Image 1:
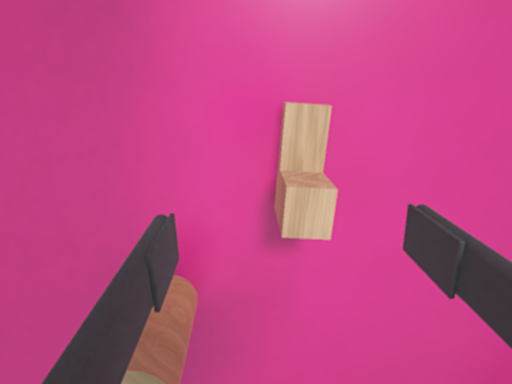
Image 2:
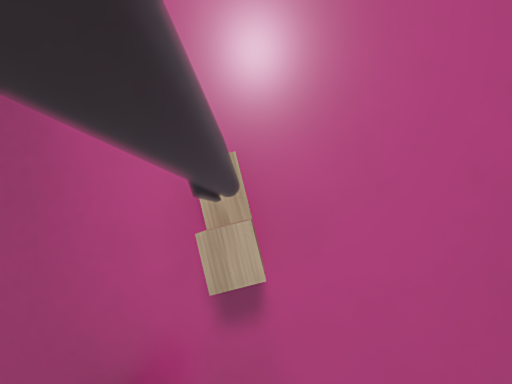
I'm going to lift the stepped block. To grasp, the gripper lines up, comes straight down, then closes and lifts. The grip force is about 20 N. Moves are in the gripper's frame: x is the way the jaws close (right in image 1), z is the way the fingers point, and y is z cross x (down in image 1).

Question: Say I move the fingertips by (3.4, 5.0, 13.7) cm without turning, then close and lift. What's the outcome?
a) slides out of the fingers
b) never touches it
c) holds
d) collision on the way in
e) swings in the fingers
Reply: c
